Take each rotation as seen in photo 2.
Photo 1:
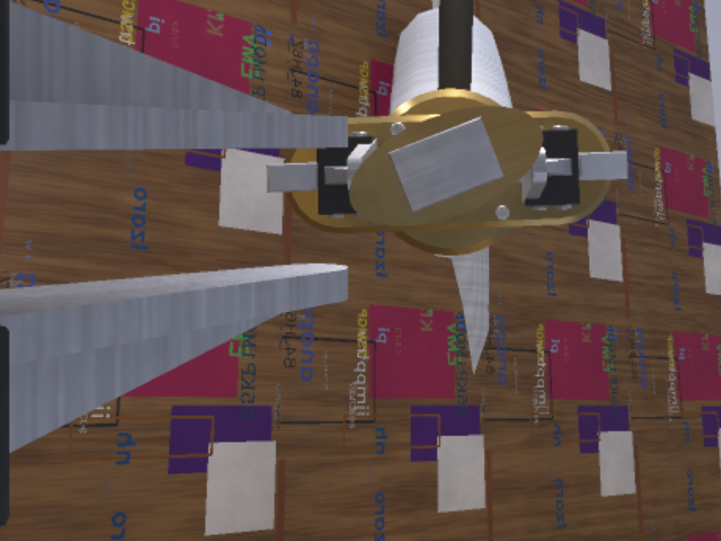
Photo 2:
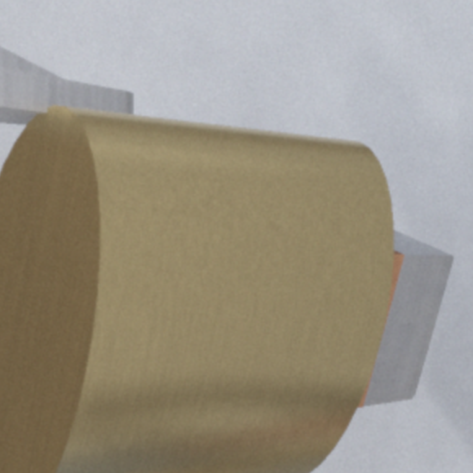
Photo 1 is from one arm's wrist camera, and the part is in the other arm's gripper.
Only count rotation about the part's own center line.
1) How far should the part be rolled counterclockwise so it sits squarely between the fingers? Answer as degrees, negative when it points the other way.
19
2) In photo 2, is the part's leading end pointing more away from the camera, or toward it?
away
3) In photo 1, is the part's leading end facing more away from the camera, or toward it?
toward
